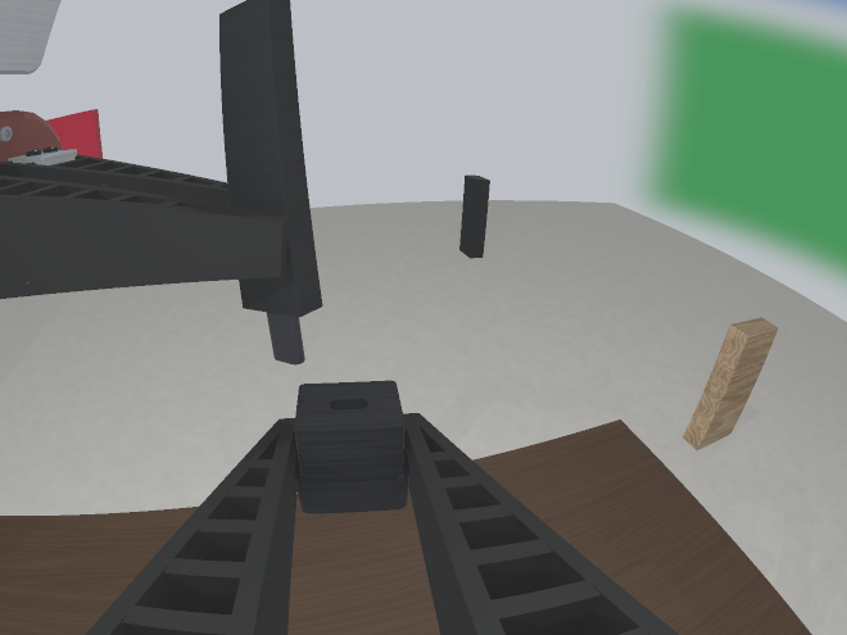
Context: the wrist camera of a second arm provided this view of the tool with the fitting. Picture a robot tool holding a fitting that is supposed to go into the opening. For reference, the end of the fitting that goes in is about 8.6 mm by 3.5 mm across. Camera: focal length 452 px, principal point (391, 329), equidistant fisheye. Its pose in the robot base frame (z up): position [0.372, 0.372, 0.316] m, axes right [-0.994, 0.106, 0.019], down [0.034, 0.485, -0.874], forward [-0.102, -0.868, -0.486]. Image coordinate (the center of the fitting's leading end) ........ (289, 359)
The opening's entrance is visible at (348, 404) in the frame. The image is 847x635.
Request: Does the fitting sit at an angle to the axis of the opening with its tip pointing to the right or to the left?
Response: right
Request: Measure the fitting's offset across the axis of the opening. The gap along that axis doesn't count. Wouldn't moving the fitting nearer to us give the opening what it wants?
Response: Yes
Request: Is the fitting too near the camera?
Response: No
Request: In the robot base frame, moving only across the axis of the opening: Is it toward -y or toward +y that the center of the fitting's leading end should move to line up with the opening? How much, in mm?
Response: +y, 8.9 mm
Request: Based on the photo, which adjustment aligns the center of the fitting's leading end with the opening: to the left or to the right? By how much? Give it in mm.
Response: right, 12.3 mm
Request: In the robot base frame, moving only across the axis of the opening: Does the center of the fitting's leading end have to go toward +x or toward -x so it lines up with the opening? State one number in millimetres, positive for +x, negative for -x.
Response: -13.0
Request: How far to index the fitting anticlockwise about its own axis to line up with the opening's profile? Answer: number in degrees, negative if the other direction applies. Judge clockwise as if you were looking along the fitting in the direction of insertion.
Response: 37
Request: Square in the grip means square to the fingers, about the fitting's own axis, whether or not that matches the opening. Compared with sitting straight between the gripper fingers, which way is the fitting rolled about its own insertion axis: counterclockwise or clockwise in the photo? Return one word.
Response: clockwise
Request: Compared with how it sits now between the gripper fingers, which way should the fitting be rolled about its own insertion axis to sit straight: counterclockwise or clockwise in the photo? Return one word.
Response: counterclockwise
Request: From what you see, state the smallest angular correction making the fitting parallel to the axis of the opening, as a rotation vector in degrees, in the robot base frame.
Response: [-6, -4, 0]
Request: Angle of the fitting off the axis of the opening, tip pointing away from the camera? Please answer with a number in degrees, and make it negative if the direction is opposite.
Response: -6
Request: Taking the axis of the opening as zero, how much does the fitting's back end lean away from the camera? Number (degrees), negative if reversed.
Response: 6
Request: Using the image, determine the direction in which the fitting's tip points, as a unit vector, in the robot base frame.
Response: [-0.07, 0.15, -0.99]
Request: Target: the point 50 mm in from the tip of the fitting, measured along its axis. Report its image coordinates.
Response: (261, 132)
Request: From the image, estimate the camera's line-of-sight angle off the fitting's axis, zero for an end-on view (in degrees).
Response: 67°
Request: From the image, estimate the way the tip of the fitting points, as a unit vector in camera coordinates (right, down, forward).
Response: [0.06, 0.93, 0.36]
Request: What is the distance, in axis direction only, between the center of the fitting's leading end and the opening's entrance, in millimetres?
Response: 6.6 mm
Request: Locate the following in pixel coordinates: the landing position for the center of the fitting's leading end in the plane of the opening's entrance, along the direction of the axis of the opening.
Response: (292, 383)
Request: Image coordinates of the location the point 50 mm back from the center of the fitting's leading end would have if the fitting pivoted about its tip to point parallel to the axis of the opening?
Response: (273, 130)
